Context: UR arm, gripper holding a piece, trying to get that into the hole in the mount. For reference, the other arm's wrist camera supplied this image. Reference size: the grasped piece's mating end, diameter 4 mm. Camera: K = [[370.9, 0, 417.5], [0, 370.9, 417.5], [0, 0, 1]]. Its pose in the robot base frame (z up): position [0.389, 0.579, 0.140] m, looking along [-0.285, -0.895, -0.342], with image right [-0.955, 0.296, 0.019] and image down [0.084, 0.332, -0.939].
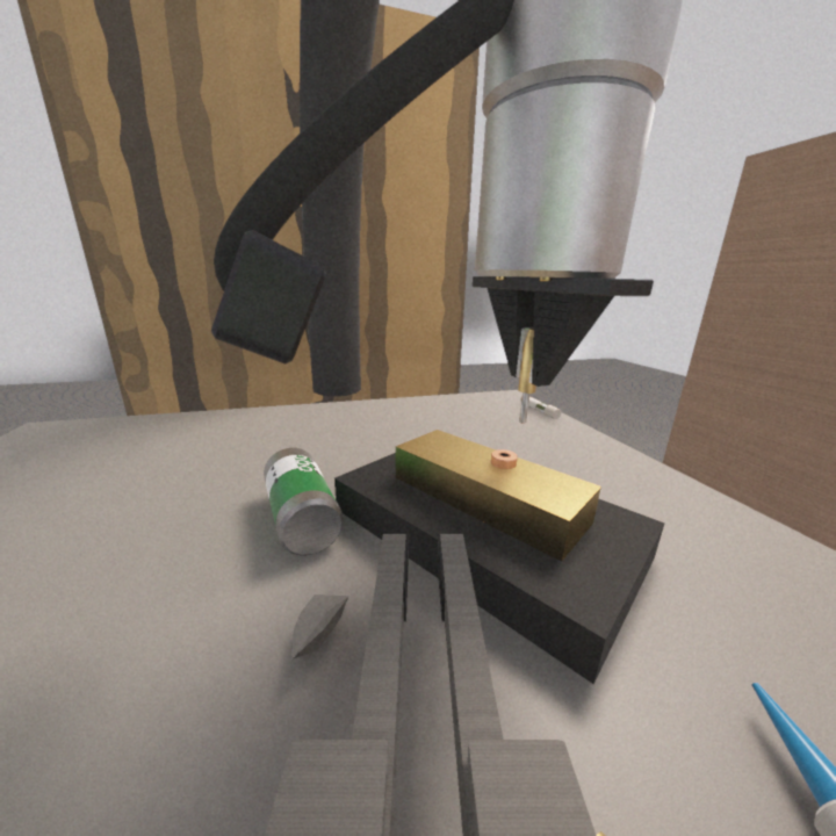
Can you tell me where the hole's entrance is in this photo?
(504, 454)
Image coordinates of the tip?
(522, 422)
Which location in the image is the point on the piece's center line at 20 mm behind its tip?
(527, 387)
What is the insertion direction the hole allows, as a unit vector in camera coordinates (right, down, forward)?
[-0.02, 0.94, 0.34]
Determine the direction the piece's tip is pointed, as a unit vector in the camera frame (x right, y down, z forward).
[-0.02, 0.93, 0.36]
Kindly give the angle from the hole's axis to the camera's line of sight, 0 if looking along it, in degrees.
65
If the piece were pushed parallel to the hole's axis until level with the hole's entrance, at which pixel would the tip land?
(518, 454)
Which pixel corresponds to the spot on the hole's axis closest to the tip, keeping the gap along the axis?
(508, 422)
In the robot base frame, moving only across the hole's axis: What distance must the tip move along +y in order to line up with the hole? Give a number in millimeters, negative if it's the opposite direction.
-2.0
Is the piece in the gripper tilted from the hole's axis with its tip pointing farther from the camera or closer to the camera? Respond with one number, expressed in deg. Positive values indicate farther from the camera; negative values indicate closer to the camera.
1
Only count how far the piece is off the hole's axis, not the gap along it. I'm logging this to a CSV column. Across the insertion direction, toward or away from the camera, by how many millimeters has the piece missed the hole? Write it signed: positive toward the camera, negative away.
-2.6
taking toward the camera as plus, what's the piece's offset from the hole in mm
-2.6 mm
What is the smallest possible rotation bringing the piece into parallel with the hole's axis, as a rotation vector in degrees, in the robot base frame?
[1, 0, 0]
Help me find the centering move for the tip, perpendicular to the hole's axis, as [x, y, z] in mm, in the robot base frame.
[7.7, -2.0, 0.0]
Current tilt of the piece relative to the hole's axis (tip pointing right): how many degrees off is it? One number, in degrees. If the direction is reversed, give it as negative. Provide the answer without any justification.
-1
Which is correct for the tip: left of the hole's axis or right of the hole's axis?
Right
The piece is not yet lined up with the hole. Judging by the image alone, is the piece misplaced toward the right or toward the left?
Toward the right
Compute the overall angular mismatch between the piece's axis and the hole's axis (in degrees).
1
